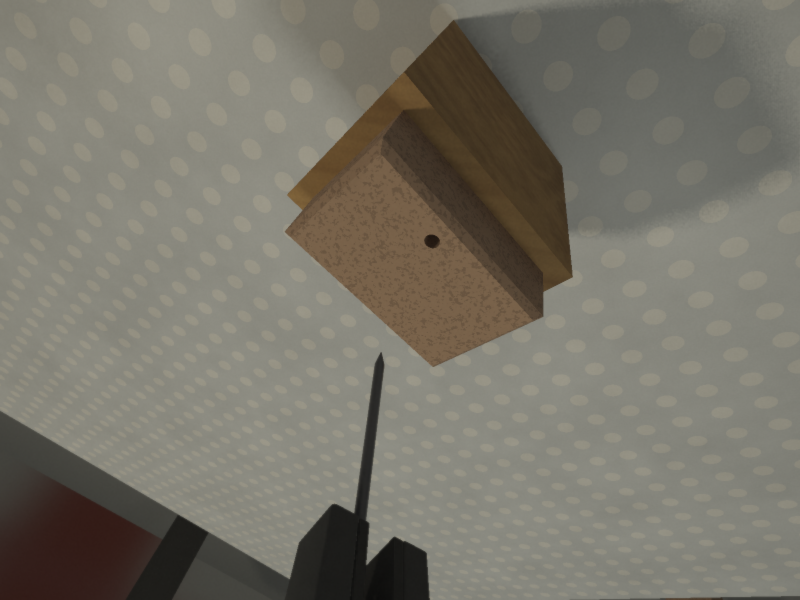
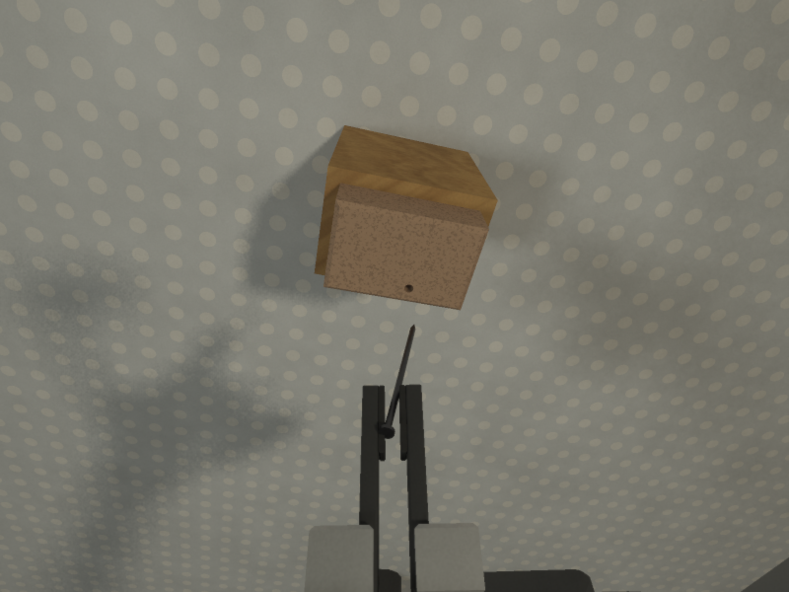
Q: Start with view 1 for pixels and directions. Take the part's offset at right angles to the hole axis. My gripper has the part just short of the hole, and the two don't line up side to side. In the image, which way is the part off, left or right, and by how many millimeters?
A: Left, 2 mm

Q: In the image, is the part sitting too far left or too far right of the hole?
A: Left

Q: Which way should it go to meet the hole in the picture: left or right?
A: Right

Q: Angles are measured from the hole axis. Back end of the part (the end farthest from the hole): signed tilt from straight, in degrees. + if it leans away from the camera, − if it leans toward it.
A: 4°

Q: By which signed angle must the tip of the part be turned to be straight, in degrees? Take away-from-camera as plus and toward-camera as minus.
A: +4°

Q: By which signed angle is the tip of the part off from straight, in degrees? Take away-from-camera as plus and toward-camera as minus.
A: -4°

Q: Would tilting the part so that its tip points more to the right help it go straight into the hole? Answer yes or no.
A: yes

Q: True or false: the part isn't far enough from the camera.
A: False
